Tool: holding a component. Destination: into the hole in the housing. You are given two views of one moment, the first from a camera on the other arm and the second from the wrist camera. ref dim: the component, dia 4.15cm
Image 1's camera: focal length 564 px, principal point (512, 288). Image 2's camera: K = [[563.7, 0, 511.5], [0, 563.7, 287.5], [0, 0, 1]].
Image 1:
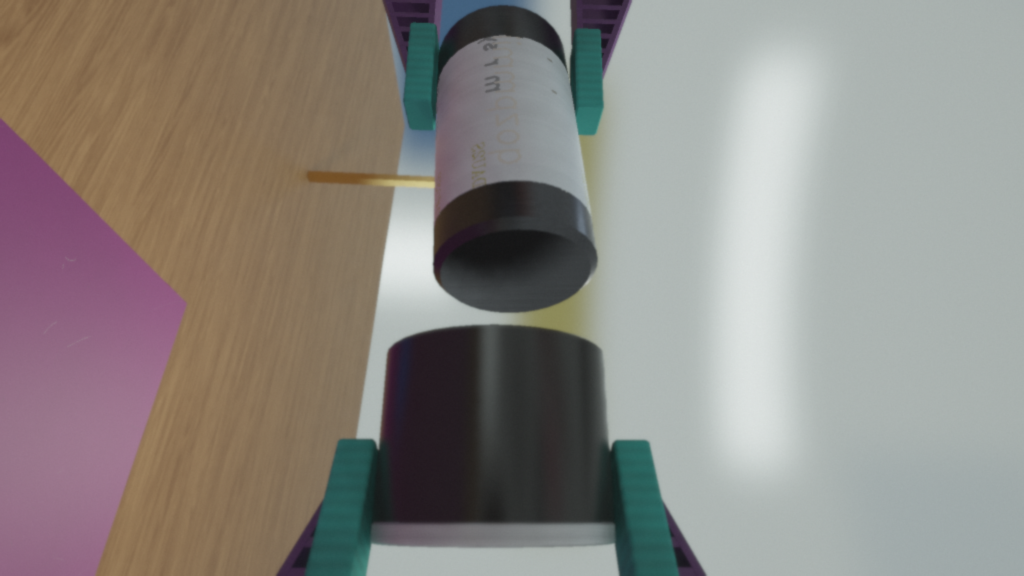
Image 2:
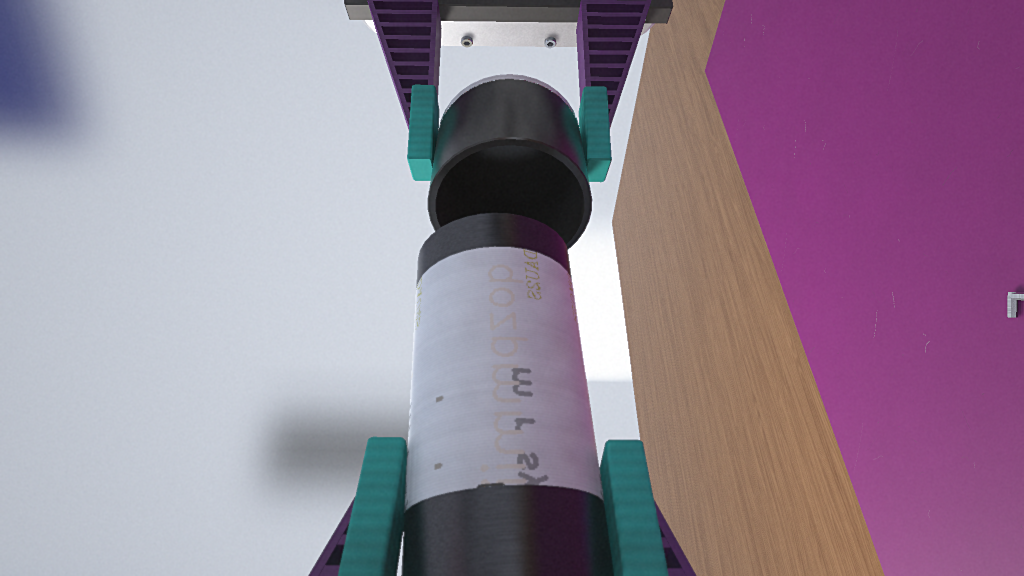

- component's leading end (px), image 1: (515, 275)
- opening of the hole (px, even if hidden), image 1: (495, 358)
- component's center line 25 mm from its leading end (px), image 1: (510, 199)
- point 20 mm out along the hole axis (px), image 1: (496, 279)
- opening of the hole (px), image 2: (510, 211)
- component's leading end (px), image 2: (493, 258)
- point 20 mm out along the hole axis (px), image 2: (510, 255)
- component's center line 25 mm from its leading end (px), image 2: (497, 336)
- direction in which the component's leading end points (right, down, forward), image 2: [-0.05, -0.82, 0.57]
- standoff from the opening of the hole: 21.2 mm
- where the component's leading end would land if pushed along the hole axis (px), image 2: (494, 211)
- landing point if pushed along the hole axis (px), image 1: (515, 358)
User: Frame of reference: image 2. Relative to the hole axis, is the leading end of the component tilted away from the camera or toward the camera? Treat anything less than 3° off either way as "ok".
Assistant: toward
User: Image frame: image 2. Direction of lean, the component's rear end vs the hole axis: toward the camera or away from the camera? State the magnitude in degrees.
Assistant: 9.8° away
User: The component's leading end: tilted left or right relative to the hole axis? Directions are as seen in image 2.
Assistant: left
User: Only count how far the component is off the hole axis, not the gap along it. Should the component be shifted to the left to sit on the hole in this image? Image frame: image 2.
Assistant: No
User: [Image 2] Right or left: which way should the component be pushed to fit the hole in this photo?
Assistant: It should be pushed to the right.
